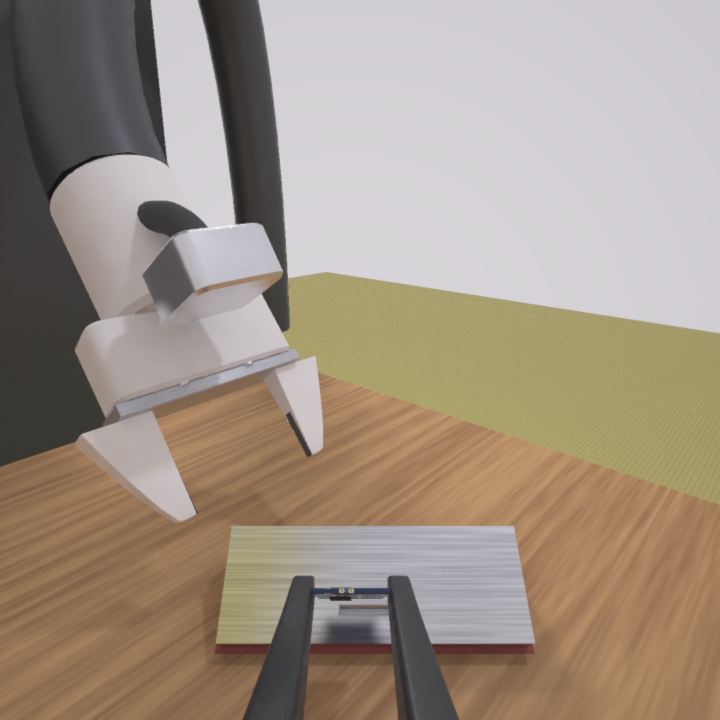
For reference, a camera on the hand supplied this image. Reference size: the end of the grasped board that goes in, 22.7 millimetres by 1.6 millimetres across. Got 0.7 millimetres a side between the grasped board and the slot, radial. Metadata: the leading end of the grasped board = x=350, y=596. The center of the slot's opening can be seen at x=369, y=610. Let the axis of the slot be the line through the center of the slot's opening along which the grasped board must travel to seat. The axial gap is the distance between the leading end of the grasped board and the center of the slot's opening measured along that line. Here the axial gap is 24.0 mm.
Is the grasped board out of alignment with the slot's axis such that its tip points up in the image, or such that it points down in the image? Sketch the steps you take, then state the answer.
Tip at x=350, y=596
30 mm back along its center line: x=351, y=592
If it were straight, that would be at x=350, y=574
The difference has a component of 17.3 px down in the image
At about 3.4 px/mm, that's 17.3 / 3.4 = 5.1 mm
Its back end leans asin(5.1 / 30) = 10° that way, so its tip points up in the image
=> Up
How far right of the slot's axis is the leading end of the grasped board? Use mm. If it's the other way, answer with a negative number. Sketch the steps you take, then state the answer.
Tip at x=350, y=596, slot at x=369, y=610
Gap along the axis ≈ 24.0 mm
Pushed straight in, it lands at x=350, y=610
Its miss has a component of 19.3 px left
Scale that way ≈ 2.52 px/mm
Offset = 19.3 / 2.52 = 7.7 mm
=> -7.7
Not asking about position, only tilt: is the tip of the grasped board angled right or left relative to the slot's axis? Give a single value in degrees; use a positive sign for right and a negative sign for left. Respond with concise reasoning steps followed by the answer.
Tip at x=350, y=596
30 mm back along its center line: x=351, y=592
If it were straight, that would be at x=350, y=574
The difference has a component of 0.3 px right
At about 3.21 px/mm, that's 0.3 / 3.21 = 0.1 mm
Its back end leans asin(0.1 / 30) = 0° that way
=> 0
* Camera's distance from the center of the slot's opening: 23.1 cm
